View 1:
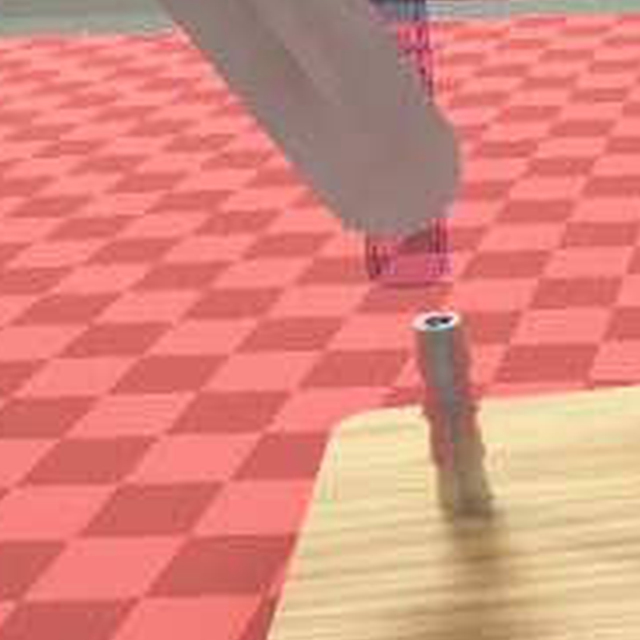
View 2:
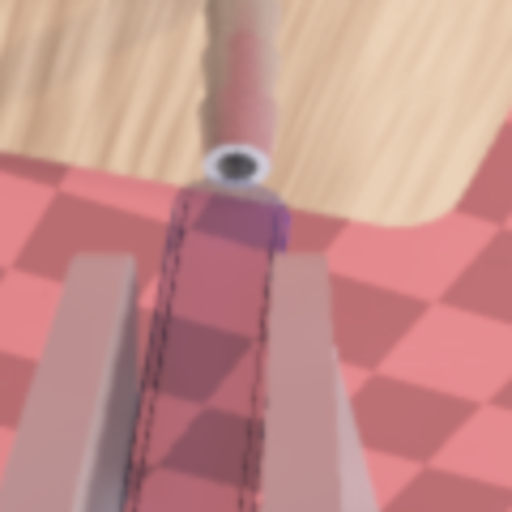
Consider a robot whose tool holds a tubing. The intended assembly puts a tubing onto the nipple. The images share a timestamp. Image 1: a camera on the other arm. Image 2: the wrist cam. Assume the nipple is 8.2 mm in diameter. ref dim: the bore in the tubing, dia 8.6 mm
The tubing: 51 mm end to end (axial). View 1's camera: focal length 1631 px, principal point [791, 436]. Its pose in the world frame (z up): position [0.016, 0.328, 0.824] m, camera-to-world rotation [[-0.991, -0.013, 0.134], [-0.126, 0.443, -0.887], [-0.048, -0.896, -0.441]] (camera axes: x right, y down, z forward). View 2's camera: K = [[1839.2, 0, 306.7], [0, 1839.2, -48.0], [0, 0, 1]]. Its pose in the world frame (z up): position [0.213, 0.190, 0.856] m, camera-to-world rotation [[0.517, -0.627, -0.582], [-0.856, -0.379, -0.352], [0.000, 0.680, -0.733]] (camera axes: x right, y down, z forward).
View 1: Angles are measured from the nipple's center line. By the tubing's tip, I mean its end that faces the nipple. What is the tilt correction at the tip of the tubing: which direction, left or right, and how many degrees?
Right, 3°
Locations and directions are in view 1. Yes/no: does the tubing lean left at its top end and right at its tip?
no
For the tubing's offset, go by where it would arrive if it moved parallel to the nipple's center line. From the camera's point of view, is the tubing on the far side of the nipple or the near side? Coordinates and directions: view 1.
The near side
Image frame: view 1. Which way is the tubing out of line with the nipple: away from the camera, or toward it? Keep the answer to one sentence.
It is out of line toward the camera.
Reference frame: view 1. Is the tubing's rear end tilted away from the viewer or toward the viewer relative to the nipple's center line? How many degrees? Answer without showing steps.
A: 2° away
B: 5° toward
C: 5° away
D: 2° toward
B
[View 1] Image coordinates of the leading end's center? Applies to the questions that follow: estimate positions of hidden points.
[409, 273]
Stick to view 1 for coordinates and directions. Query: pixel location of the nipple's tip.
[437, 320]
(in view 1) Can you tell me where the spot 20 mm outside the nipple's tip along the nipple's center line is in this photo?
[415, 181]
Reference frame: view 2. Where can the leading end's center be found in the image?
[231, 210]
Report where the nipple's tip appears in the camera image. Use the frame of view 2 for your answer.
[236, 166]
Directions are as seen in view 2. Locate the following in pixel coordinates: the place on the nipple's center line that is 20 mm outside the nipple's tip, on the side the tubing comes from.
[230, 342]
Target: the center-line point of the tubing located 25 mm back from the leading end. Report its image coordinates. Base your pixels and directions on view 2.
[195, 457]
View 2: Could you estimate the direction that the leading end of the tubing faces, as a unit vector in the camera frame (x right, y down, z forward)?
[0.09, -0.71, 0.70]
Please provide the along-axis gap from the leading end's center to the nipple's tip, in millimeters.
8 mm
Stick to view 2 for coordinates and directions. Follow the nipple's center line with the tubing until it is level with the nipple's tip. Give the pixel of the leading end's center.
[233, 147]
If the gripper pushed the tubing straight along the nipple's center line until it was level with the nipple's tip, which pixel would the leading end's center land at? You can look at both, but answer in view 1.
[417, 325]
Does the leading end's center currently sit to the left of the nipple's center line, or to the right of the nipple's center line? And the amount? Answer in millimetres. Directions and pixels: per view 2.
0 mm
